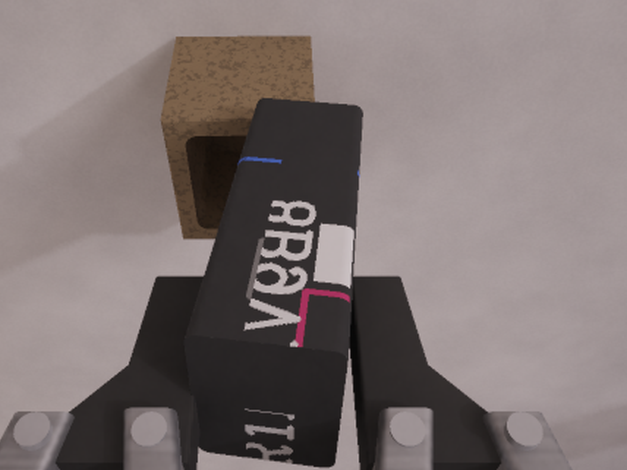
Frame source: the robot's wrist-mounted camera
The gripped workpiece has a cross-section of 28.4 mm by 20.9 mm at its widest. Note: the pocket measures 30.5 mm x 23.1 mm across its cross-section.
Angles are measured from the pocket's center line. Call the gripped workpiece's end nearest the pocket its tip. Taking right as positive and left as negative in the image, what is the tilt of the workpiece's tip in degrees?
8°
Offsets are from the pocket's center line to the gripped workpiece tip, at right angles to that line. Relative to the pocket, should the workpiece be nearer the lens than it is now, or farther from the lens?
Farther
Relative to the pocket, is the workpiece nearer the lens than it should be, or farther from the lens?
Nearer
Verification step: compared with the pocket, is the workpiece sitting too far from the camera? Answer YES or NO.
NO
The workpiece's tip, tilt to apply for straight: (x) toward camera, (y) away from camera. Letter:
x
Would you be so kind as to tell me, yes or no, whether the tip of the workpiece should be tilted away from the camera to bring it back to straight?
No
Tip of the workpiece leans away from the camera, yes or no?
Yes
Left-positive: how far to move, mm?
13.8 mm
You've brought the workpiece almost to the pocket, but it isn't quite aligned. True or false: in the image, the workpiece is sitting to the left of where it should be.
False
